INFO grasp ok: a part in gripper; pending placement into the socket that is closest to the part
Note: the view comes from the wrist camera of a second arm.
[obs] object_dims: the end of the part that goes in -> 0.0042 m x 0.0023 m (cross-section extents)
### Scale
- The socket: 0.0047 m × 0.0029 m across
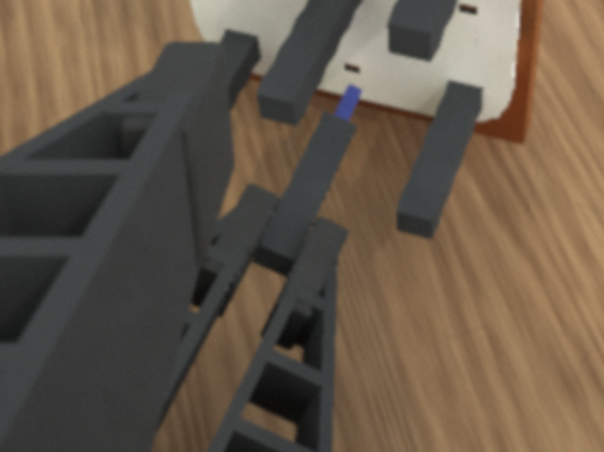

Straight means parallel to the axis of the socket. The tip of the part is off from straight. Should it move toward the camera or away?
toward
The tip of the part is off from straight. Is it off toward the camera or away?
away
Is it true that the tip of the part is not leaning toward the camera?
Yes
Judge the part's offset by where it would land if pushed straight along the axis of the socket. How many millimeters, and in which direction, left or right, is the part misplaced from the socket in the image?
3.1 mm, right
